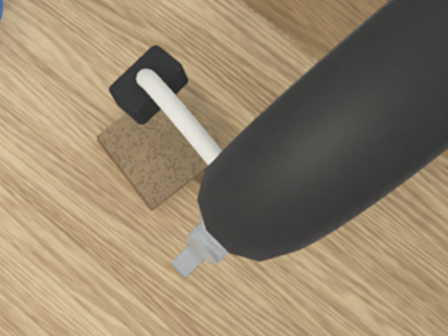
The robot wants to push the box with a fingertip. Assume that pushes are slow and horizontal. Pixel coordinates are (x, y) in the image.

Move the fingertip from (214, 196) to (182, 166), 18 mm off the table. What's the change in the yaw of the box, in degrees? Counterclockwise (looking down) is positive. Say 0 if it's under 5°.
0
